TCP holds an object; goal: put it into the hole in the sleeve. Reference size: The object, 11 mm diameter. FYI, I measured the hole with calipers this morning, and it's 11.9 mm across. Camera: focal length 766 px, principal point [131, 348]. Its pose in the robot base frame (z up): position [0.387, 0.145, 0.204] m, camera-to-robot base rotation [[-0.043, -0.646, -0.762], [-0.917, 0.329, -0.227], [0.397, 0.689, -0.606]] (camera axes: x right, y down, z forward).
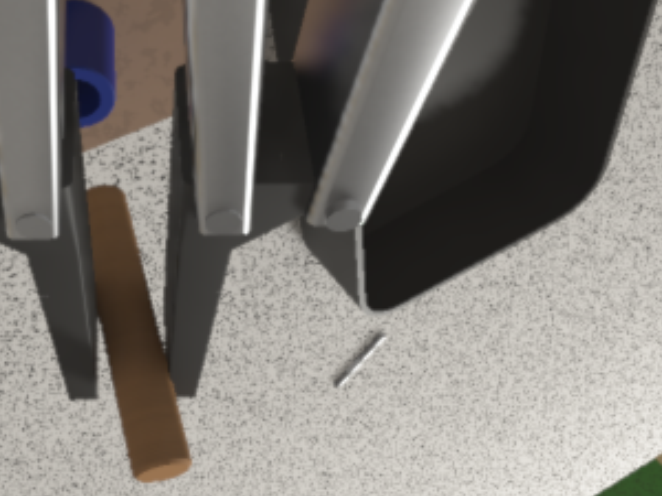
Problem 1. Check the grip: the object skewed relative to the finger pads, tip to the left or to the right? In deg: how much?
10 deg left
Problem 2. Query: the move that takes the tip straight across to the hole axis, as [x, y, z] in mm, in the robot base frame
[1.7, 5.2, -1.8]
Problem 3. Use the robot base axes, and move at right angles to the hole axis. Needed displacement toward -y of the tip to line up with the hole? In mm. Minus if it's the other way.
-5.2
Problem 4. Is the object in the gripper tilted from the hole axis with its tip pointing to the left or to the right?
Left
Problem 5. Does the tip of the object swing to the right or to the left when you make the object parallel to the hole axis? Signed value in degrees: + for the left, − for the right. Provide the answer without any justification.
-11
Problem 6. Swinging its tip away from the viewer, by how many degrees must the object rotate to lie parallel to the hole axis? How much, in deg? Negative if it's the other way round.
2
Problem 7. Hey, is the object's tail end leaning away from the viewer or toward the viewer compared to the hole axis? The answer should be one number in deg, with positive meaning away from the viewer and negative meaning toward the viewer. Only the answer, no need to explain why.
2
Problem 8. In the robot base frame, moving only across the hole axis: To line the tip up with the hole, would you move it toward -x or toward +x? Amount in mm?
1.7 mm +x
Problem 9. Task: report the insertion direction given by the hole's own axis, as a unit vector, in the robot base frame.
[0.21, -0.38, -0.90]
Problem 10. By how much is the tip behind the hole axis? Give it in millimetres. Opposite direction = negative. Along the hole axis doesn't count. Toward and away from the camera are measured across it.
1.2
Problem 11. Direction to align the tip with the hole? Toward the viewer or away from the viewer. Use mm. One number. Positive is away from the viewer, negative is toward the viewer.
-1.2
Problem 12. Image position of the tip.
[99, 199]
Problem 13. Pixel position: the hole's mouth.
[74, 99]
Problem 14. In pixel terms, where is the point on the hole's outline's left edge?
[48, 98]
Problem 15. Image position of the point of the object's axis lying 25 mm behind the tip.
[123, 300]
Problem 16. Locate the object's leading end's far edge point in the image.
[99, 212]
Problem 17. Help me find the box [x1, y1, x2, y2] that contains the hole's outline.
[48, 79, 100, 118]
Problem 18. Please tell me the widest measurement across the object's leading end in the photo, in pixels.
45
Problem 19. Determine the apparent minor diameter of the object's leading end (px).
27
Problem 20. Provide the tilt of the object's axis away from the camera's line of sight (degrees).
54
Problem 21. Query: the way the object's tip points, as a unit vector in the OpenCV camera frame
[-0.20, -0.88, 0.43]
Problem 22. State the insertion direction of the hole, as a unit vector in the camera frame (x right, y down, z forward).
[-0.02, -0.88, 0.48]
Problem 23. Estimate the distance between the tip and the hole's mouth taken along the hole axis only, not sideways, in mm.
27.5
